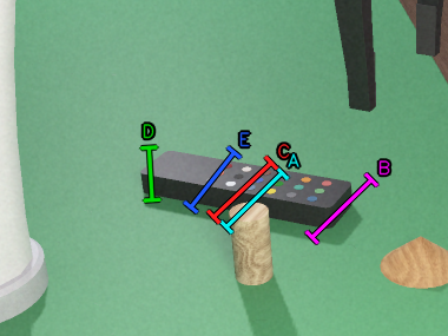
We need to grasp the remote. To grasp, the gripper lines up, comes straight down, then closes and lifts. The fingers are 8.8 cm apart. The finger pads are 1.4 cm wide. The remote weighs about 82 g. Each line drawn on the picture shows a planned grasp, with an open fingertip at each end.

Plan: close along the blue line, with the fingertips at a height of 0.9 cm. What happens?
It's held firmly, and lifts cleanly.
